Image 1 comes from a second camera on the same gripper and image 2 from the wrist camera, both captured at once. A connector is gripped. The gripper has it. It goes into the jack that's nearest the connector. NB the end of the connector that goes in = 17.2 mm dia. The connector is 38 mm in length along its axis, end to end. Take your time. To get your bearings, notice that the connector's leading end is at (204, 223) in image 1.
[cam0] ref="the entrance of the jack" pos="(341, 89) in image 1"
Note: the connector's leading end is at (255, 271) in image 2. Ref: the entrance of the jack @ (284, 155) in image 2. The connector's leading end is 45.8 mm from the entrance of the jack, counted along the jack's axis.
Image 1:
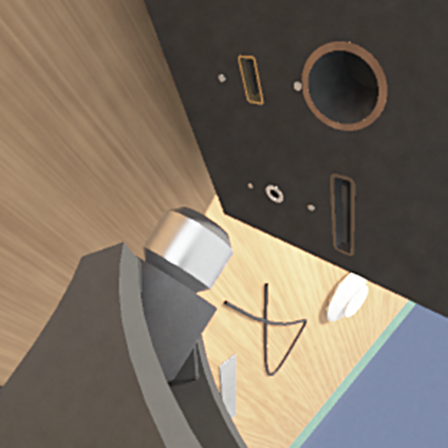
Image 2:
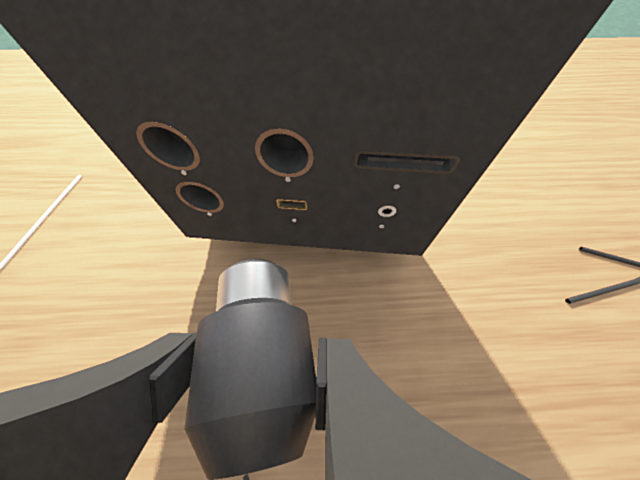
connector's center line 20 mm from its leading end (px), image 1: (154, 302)
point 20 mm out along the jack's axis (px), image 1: (284, 145)
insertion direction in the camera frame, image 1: [0.70, -0.70, 0.14]
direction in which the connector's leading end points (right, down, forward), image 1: [0.53, -0.85, -0.01]
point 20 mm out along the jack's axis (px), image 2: (273, 197)
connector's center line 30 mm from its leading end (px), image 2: (256, 408)
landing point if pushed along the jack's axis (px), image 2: (284, 155)
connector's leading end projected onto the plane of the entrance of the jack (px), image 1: (341, 89)

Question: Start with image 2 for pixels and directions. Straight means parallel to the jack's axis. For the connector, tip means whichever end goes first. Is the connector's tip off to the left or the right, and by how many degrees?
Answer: The left, 12.5°

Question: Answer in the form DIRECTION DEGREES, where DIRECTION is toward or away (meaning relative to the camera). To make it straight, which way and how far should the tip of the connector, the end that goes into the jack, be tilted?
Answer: toward 9.1

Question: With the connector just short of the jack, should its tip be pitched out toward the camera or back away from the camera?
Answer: Out toward the camera
